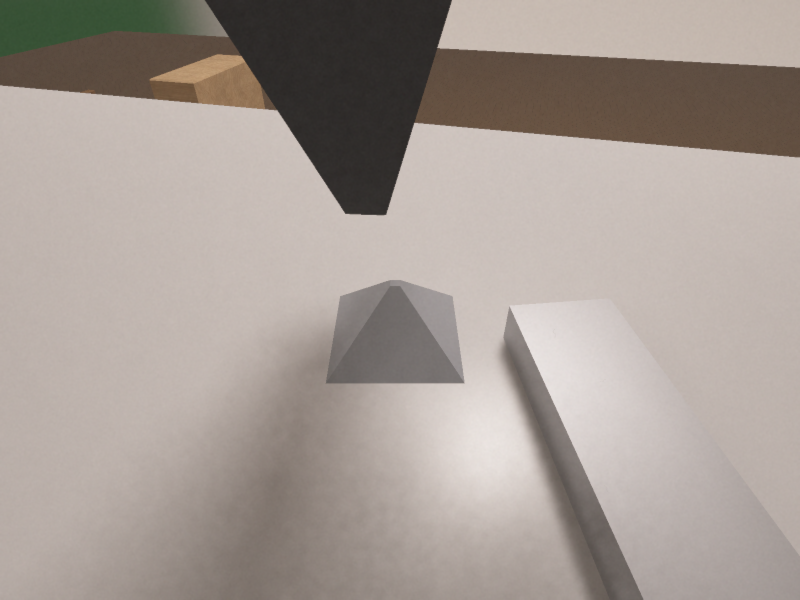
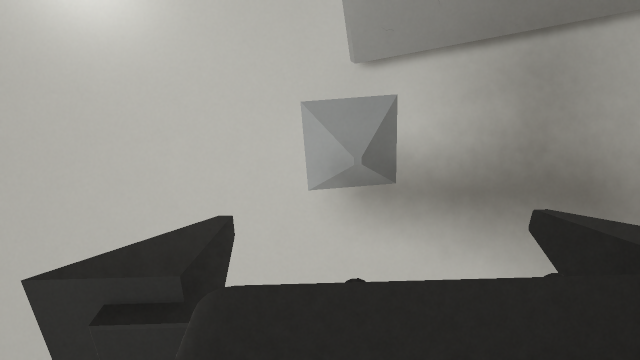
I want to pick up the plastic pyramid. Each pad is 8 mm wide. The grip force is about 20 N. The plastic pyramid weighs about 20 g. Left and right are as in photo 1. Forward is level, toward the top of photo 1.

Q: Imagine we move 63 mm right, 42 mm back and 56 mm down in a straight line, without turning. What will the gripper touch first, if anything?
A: Nothing
